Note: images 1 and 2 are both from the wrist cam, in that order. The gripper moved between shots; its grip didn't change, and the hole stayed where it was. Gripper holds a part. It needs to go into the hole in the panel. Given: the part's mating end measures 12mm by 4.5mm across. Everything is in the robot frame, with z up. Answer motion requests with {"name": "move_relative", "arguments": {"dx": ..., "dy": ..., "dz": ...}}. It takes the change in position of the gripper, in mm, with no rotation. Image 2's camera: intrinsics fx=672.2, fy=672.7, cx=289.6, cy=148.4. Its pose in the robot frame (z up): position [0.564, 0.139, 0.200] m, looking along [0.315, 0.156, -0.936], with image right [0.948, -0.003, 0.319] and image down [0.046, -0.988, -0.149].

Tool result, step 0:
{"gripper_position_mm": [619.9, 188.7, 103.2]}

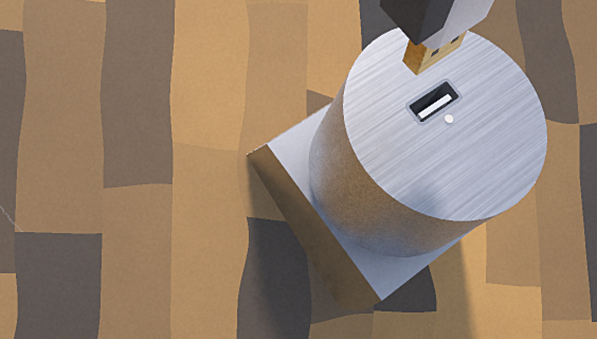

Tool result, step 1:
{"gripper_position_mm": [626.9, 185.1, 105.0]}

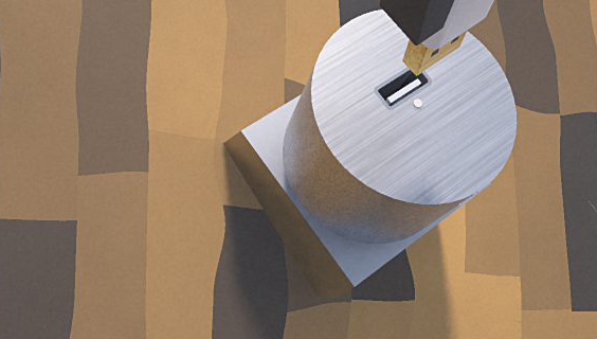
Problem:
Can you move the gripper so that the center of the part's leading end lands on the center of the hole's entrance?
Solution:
{"name": "move_relative", "arguments": {"dx": 4.4, "dy": -1.4, "dz": -20.0}}
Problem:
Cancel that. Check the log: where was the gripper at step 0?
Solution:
[619.9, 188.7, 103.2]
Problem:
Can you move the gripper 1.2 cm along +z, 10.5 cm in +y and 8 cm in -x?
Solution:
{"name": "move_relative", "arguments": {"dx": -80.0, "dy": 105.0, "dz": 12.0}}
